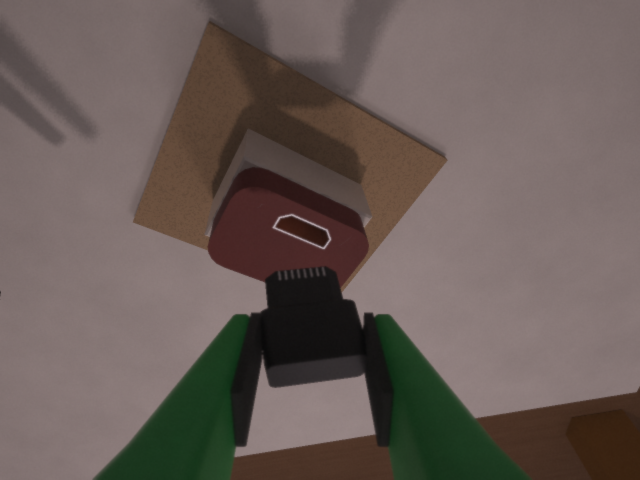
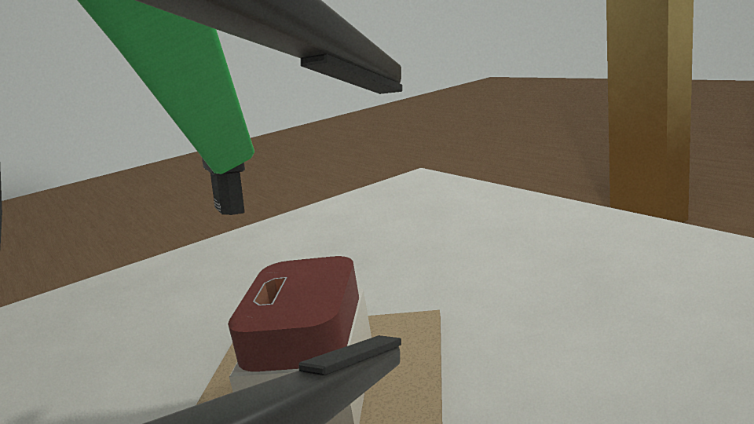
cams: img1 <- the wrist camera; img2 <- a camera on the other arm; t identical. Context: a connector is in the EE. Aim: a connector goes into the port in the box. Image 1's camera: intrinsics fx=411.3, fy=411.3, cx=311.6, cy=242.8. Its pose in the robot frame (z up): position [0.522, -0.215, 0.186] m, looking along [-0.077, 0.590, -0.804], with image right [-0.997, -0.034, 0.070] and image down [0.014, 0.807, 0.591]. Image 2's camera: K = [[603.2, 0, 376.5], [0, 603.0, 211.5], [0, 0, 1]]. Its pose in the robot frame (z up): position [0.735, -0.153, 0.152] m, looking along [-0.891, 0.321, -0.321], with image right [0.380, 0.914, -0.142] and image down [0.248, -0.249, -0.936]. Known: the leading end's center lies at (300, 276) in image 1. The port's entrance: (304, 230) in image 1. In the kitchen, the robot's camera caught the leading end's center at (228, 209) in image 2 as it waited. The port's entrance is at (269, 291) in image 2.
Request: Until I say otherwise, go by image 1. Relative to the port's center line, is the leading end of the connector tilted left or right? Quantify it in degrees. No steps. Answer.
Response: Left, 4°
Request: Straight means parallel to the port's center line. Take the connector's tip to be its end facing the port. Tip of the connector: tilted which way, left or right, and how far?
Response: 4° to the left
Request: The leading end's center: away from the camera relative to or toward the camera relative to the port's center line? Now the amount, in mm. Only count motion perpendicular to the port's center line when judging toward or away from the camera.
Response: Toward, 8.8 mm
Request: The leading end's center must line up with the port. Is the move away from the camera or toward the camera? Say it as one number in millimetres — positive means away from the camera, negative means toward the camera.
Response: 8.8
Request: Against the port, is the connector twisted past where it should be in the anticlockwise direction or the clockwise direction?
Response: anticlockwise
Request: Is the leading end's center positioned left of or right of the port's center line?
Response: Left
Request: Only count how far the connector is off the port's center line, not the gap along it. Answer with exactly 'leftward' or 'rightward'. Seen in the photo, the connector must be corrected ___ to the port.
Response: rightward
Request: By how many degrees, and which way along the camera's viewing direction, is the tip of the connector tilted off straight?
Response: 7° toward the camera
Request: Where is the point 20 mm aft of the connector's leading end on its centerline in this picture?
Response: (310, 330)
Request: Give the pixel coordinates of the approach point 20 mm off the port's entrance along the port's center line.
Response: (307, 262)
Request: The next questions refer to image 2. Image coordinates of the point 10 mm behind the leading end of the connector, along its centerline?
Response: (225, 183)
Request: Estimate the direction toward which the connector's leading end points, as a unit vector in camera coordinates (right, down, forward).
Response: [0.07, 0.98, 0.21]
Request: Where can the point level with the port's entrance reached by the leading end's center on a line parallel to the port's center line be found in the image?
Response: (250, 300)
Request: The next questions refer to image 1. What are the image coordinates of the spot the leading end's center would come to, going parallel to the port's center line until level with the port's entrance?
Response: (296, 212)
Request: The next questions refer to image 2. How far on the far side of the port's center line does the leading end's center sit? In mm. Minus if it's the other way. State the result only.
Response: -4.4
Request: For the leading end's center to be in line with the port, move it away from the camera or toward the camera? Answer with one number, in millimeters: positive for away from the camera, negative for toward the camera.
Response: 4.4
